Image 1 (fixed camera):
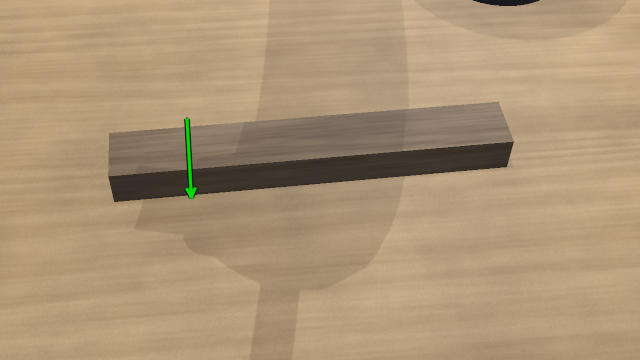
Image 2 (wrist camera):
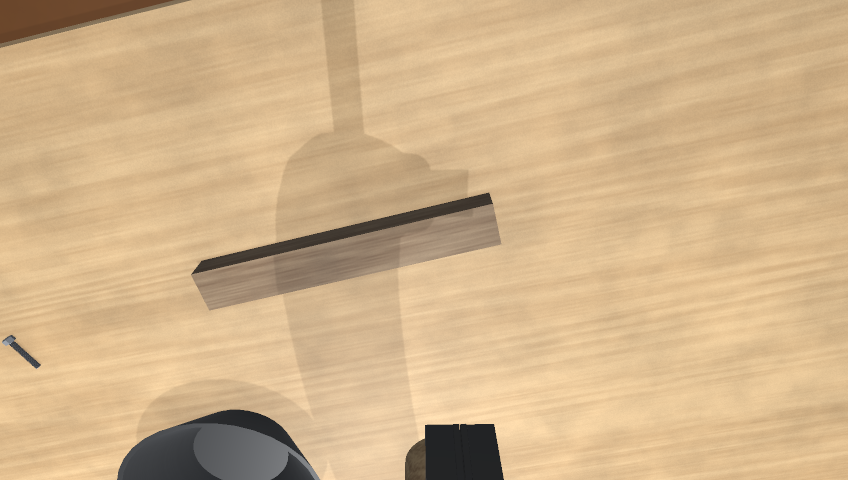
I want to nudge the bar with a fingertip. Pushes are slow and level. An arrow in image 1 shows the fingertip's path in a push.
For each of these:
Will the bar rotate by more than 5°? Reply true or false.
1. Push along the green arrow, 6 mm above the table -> true
